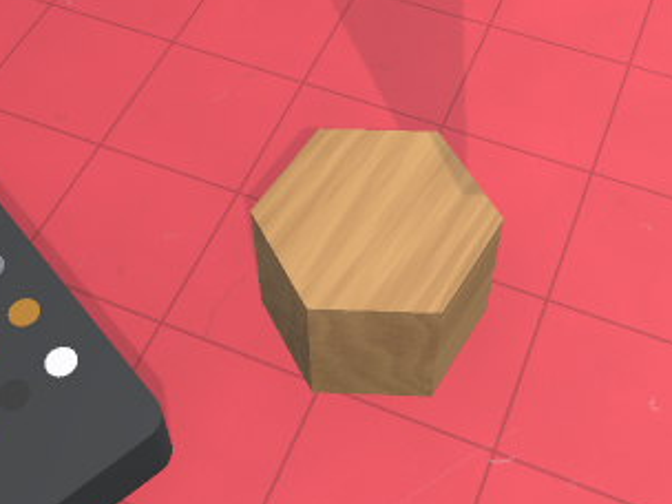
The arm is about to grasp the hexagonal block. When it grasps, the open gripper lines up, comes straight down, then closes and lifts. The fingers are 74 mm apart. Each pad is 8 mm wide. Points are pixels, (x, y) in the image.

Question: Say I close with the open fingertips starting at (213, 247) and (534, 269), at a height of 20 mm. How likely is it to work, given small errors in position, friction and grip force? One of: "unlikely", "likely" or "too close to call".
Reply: likely
